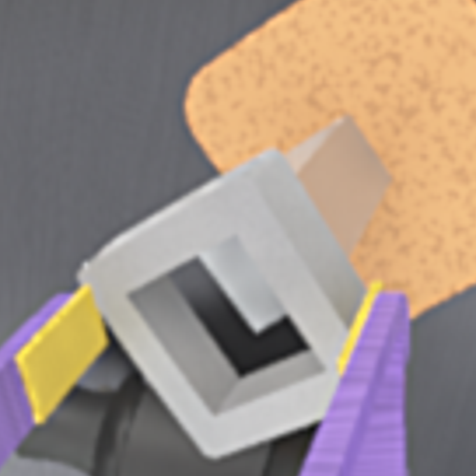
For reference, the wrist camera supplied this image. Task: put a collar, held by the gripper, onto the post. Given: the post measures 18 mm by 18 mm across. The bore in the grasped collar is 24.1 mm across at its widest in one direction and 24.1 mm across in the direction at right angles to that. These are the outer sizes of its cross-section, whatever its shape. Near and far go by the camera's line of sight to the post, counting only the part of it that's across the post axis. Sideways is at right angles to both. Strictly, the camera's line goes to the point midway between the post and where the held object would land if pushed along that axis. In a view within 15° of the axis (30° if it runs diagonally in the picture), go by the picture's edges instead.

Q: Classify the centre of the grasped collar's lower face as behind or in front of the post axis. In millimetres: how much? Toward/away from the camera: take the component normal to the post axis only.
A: in front, 2 mm
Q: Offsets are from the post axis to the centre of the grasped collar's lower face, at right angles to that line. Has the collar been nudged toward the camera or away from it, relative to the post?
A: Toward it
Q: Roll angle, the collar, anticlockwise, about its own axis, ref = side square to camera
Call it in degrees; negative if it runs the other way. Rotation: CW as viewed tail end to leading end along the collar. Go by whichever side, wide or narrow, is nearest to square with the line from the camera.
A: -19.9
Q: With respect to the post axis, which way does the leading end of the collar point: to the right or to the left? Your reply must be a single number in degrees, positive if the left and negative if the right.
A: -3.2
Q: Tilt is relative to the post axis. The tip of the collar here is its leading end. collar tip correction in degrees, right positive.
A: -3.2
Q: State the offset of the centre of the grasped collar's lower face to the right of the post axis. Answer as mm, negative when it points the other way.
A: +1
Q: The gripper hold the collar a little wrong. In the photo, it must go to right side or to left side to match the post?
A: Left side
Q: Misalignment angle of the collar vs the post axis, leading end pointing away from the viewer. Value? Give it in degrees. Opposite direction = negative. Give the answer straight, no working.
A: -6.7
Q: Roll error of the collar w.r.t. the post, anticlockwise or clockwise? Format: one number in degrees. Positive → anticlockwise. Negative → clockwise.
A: -3.2
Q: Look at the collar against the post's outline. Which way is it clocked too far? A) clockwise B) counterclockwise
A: A
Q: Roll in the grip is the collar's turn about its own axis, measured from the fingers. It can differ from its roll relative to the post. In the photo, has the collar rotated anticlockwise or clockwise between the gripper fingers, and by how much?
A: It has rotated 26.5° anticlockwise between the fingers.
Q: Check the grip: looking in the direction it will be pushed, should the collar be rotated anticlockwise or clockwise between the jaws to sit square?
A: It should be rotated clockwise between the jaws.
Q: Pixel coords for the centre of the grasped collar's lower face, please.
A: [251, 296]
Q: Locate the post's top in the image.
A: [264, 268]
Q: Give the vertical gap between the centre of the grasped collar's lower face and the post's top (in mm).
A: 13 mm
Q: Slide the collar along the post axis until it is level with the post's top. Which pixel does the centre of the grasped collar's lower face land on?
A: [274, 263]
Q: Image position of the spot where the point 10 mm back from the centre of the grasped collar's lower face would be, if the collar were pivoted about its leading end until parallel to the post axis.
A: [231, 326]
